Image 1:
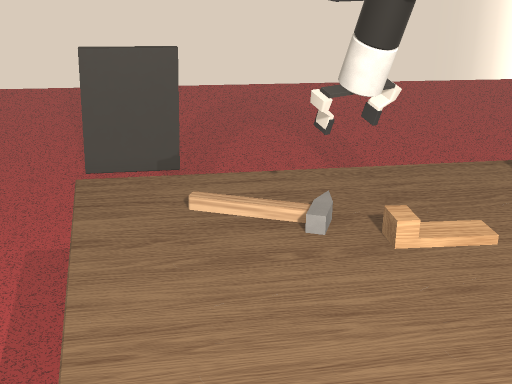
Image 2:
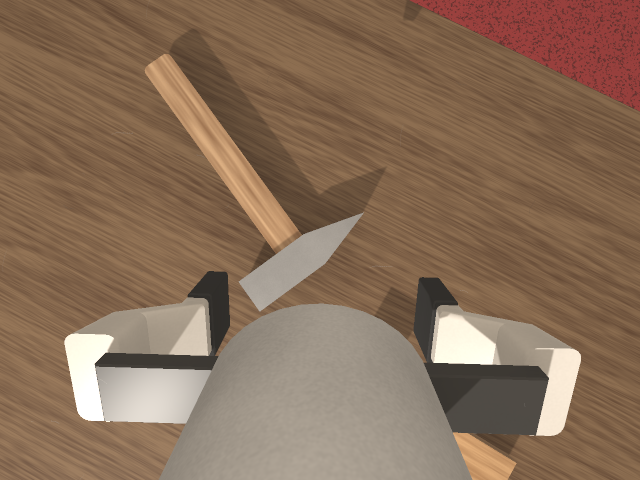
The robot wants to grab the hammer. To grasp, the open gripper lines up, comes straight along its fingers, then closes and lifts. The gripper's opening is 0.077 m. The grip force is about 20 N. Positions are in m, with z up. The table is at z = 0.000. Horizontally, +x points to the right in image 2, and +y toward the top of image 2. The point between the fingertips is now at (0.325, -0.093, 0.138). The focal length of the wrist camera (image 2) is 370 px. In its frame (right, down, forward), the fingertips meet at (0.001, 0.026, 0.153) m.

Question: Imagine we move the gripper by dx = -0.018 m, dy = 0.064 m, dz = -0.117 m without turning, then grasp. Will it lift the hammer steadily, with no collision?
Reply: No.

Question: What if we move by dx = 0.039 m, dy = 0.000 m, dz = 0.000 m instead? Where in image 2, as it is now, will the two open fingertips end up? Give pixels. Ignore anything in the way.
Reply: (323, 299) and (510, 305)

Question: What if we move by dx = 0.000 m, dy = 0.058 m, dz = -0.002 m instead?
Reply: (232, 164) and (412, 168)
